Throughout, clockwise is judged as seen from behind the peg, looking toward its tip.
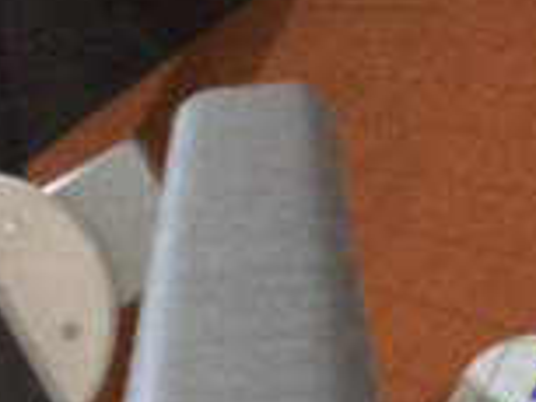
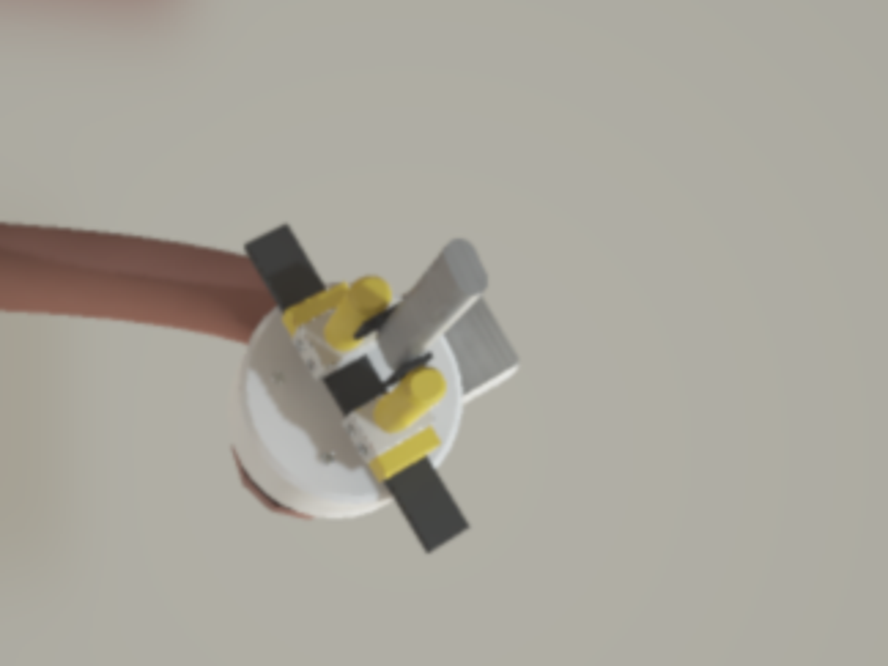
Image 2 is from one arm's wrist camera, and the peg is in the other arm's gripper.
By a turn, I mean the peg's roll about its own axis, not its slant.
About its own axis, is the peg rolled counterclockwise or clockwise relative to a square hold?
counterclockwise
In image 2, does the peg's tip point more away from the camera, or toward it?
toward
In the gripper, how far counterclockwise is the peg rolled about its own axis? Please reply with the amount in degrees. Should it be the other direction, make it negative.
6
